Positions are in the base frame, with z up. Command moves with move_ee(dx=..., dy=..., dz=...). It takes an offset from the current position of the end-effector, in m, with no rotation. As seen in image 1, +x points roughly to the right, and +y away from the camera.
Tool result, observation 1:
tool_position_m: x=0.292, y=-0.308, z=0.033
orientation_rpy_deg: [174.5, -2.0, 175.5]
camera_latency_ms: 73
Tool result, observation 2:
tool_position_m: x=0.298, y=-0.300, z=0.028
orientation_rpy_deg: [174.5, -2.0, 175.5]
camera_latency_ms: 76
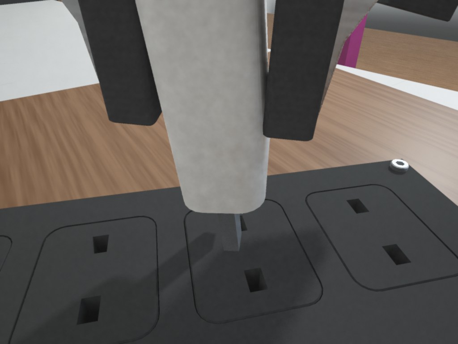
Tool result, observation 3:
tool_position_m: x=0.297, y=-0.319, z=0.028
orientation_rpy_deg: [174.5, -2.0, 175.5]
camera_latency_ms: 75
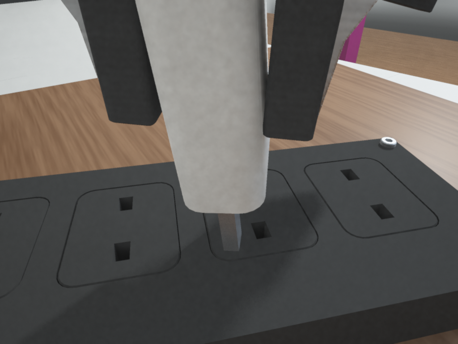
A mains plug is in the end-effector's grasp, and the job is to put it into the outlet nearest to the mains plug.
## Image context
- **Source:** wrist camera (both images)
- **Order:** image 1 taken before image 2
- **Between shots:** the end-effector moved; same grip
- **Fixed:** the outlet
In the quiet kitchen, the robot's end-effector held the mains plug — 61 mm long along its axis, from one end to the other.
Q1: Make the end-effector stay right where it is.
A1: move_ee(dx=0.000, dy=0.000, dz=0.000)
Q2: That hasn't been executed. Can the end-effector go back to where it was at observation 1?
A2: move_ee(dx=-0.005, dy=0.011, dz=0.005)
